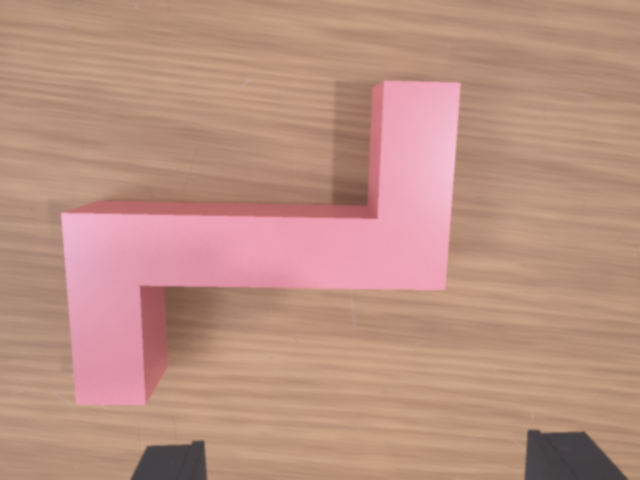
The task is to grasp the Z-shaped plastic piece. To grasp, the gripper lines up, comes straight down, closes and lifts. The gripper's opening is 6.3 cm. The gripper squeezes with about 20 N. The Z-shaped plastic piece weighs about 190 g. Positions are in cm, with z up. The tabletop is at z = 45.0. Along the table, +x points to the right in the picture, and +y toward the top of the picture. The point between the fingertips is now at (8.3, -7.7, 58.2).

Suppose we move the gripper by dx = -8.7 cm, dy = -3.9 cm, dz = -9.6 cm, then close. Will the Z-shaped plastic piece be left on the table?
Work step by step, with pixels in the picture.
Open fingertips: (31, 410) and (195, 405)
Their height above the table: 3.6 cm
Way in: clear.
Between the pads: nothing. They close 0.2 cm short of it.
Answer: Yes.
